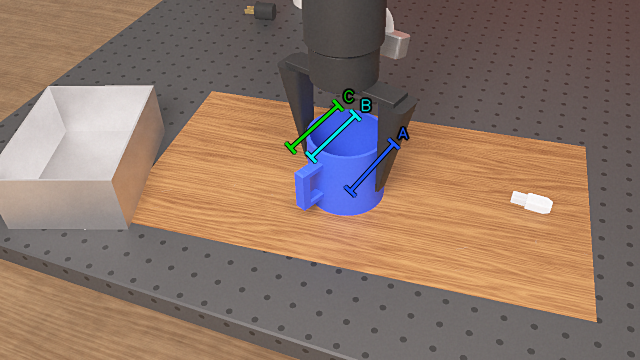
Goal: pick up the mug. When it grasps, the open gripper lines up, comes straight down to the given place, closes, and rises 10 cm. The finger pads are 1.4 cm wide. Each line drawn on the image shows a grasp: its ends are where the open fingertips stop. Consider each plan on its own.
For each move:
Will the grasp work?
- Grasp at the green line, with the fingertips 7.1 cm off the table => No
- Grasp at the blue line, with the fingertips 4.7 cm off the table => No
